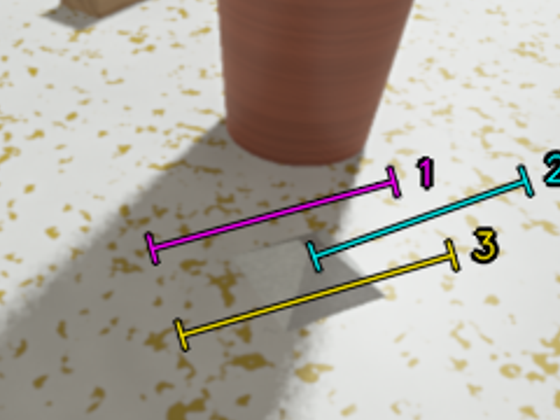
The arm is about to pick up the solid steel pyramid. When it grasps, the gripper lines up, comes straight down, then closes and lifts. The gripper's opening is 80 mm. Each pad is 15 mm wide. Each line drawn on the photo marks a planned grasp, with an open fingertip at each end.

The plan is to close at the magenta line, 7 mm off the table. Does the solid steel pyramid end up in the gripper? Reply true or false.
false
